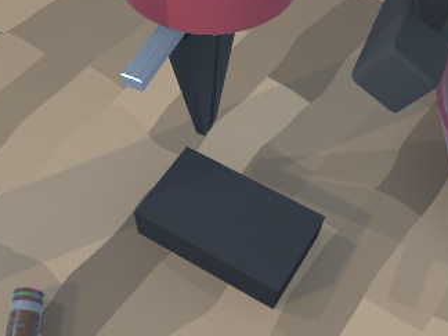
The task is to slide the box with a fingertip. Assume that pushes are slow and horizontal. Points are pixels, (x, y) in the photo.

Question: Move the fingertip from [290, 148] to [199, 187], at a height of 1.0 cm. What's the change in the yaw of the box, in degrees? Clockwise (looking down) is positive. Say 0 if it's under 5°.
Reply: -25
